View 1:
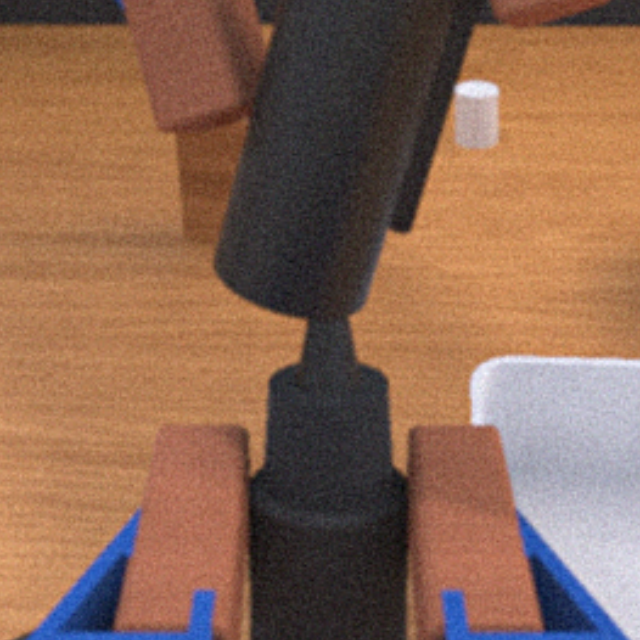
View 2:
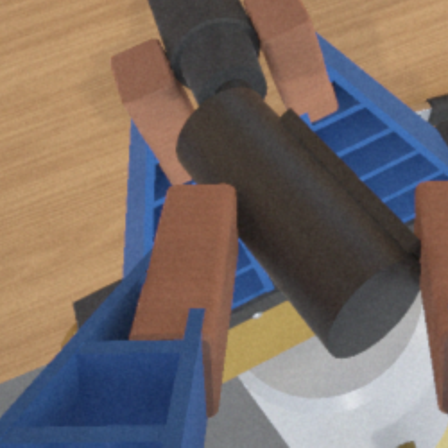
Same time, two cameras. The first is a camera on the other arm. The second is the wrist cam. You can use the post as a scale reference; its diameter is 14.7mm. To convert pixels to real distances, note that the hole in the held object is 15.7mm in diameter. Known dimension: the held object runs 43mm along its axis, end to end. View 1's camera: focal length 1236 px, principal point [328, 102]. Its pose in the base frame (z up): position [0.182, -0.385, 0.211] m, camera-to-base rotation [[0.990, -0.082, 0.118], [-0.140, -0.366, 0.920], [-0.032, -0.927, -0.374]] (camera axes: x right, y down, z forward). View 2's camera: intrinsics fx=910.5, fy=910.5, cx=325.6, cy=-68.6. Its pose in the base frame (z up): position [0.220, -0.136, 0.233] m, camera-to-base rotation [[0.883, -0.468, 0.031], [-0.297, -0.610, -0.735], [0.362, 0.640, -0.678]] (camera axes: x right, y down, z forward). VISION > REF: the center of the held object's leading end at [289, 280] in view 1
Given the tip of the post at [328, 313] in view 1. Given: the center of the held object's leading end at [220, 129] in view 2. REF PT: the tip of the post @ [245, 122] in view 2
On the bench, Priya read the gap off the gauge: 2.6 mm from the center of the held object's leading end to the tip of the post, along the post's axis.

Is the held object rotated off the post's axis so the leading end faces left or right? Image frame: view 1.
Left

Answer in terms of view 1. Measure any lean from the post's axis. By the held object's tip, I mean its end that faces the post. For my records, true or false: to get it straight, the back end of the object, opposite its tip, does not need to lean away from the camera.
False

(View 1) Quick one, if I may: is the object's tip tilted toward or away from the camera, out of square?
Away

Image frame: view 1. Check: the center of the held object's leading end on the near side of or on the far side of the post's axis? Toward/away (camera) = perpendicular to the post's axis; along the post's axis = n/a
Far side

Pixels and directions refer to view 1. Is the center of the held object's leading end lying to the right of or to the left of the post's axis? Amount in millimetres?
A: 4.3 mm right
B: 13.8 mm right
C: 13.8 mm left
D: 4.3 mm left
D

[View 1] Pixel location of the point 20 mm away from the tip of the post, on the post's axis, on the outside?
[328, 132]

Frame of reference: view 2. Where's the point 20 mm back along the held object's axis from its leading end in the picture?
[286, 204]

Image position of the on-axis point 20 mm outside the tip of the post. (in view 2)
[279, 202]

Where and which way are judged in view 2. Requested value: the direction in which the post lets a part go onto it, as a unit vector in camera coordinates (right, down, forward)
[-0.35, -0.48, 0.81]

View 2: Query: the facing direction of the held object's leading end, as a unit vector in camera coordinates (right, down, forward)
[-0.60, -0.46, 0.66]

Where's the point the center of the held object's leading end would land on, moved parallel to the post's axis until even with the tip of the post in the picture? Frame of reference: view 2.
[216, 119]

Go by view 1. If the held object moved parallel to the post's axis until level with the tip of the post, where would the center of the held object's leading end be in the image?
[289, 303]
